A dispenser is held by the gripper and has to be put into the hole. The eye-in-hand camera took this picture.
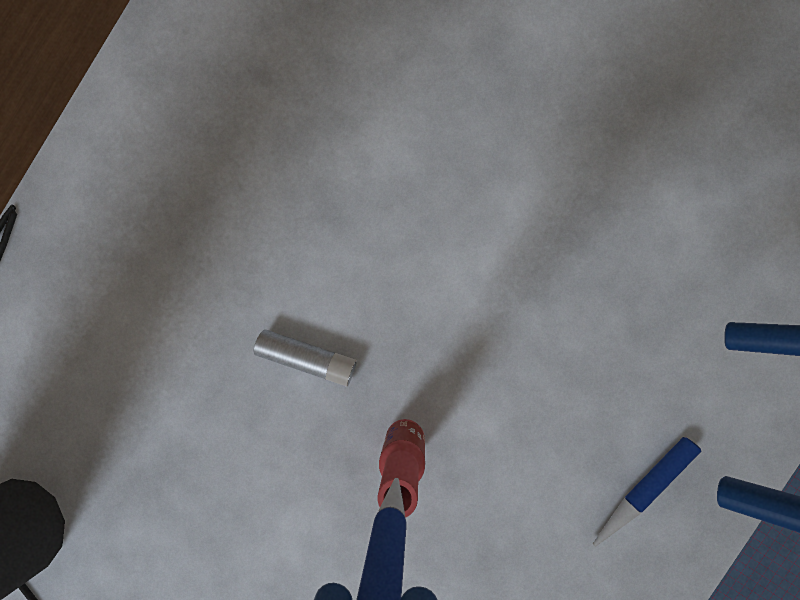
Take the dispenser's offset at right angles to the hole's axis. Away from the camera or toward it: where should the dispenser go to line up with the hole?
Away from it
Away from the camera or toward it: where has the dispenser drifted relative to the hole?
Toward it
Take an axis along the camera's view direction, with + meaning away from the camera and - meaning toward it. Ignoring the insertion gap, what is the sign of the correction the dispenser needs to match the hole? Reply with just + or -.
+
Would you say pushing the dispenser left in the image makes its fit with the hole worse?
Yes
